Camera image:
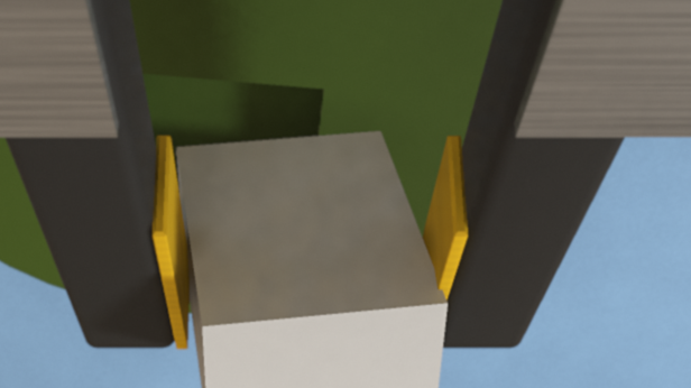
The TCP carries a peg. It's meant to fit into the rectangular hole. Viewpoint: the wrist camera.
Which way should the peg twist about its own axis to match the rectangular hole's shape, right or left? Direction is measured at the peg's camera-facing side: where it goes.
Right
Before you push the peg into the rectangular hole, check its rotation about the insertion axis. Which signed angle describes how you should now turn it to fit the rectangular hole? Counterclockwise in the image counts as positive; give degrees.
-4°
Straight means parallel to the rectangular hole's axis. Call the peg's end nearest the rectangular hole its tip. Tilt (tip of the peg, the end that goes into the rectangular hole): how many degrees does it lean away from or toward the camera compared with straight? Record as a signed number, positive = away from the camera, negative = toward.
2°
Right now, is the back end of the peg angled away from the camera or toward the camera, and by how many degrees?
Toward the camera, 2 degrees
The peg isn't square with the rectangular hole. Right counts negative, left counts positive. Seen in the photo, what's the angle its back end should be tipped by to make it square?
10°
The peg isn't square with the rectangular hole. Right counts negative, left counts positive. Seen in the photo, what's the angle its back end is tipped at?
-10°
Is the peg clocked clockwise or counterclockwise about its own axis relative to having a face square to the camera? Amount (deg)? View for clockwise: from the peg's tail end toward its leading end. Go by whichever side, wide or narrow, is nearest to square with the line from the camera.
11° clockwise
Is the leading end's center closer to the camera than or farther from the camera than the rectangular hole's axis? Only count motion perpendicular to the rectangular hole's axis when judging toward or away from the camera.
Closer
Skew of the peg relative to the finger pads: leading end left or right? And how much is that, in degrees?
8° left
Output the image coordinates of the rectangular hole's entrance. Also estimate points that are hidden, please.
[218, 139]
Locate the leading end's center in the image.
[279, 194]
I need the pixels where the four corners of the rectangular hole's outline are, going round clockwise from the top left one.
[119, 71], [324, 88], [311, 201], [120, 186]
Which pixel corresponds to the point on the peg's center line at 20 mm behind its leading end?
[299, 273]
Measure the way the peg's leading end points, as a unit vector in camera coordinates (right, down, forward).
[-0.14, -0.63, 0.77]
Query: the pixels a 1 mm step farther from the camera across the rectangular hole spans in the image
4.9
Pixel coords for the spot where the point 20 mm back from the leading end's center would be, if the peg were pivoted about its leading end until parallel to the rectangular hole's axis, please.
[274, 275]
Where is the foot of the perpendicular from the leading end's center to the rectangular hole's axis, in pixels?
[208, 214]
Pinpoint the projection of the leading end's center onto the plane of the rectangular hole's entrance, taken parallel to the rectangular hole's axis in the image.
[284, 119]
